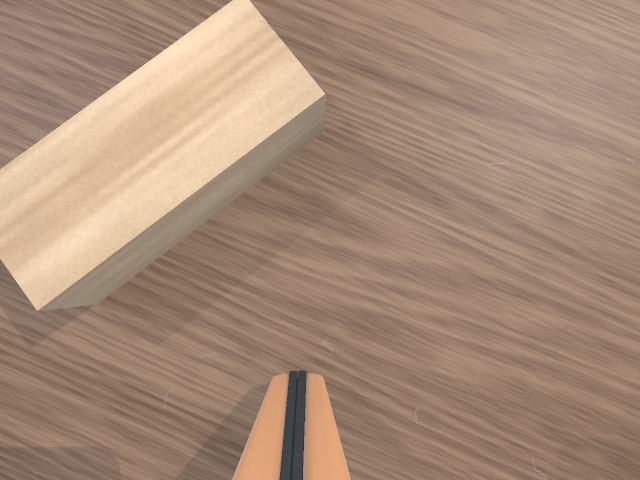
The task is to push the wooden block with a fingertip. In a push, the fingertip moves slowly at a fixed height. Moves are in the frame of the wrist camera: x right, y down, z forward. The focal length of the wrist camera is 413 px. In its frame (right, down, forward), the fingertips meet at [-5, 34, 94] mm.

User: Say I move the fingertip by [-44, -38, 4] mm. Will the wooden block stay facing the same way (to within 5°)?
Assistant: No

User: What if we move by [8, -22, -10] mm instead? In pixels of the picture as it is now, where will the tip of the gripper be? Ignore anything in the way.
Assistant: [333, 300]
